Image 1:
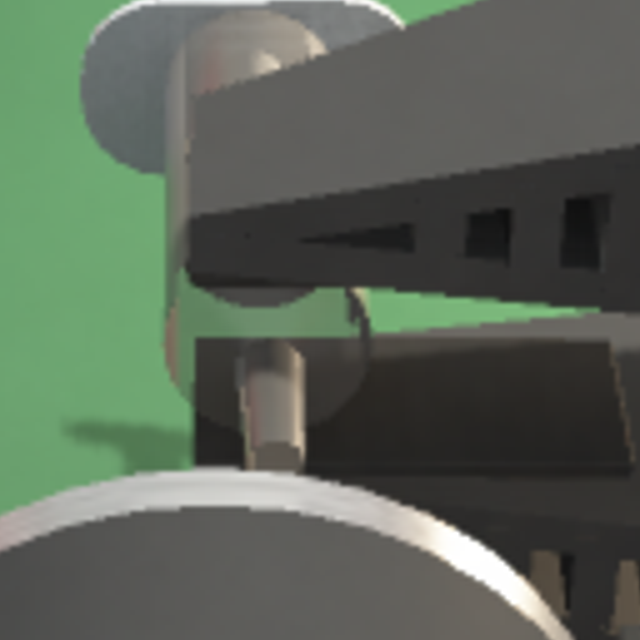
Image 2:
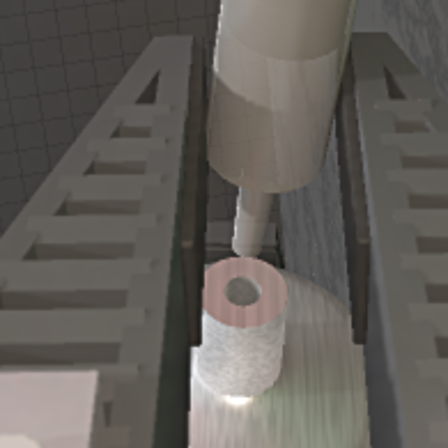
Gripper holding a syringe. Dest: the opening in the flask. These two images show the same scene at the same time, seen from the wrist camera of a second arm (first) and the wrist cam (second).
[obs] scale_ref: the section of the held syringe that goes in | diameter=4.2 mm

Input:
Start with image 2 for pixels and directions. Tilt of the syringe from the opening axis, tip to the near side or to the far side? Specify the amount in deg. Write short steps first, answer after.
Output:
If it were straight, the syringe would be seen about 43° from end-on
It's seen about 44° from end-on
Its back end leans 44 - 43 = 1° to the far side, so its tip points to the near side
Final answer: near side, 1°
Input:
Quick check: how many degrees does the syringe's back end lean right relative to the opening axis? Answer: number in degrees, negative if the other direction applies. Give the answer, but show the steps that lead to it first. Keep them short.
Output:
Tip at [247, 247]
30 mm back along its center line: [282, 40]
If it were straight, that would be at [260, 41]
The difference has a component of 22.5 px right
At about 9.81 px/mm, that's 22.5 / 9.81 = 2.3 mm
Its back end leans asin(2.3 / 30) = 4° that way, so its tip points left
Final answer: 4
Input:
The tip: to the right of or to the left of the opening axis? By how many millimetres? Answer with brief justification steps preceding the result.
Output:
Tip at [247, 247], opening at [242, 291]
Gap along the axis ≈ 11.7 mm
Pushed straight in, it lands at [243, 314]
Its miss has a component of 1.7 px right
Scale that way ≈ 8.22 px/mm
Offset = 1.7 / 8.22 = 0.2 mm
Final answer: right, 0.2 mm
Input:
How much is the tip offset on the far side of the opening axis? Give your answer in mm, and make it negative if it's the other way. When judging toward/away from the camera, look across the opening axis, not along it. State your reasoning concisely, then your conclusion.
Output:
Image 2: tip at [247, 247], opening at [242, 291]
Image 1: tip at [275, 464], opening at [215, 584]
Let g be the gap along the axis, d the offset away from image 2's camera, and s the offset to the right in image 2
s ≈ 0.2 mm
In image 2 it looks 4.9 mm out along the axis: 0.65 g + 0.76 d = 4.9
In image 1 it looks 3.6 mm across the axis (right is positive): -1.0 d + 0.05 s = 3.6
Solving: g = 11.7 mm, d = -3.6 mm
Final answer: -3.6
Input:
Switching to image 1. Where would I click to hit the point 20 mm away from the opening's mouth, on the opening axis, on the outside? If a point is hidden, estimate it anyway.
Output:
[215, 387]
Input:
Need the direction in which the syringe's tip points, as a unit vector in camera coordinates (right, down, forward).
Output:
[0.01, 0.48, -0.88]
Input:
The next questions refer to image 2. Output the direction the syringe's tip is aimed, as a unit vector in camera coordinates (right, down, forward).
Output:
[-0.12, 0.84, 0.53]
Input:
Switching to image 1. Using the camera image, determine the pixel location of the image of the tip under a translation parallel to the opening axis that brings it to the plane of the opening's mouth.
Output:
[279, 585]
